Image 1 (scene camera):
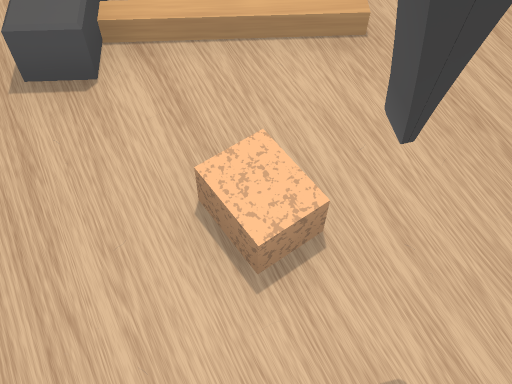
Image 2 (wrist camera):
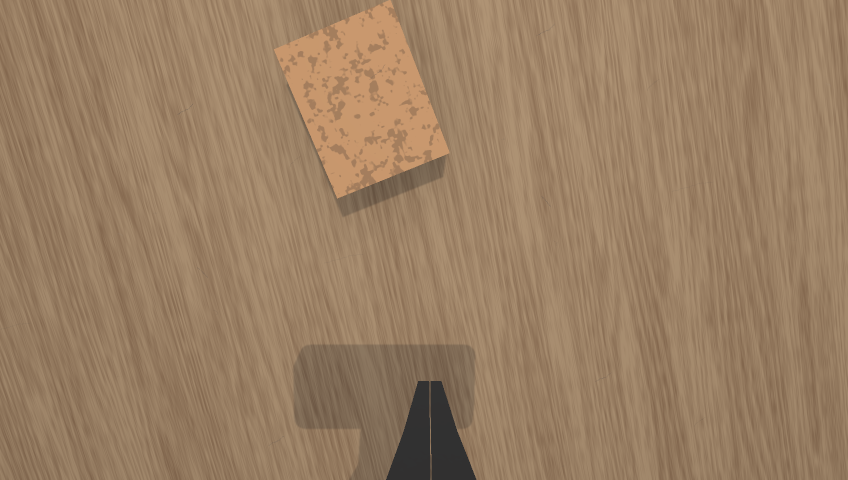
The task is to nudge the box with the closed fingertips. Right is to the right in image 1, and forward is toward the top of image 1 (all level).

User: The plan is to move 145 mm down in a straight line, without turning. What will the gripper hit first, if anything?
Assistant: Nothing
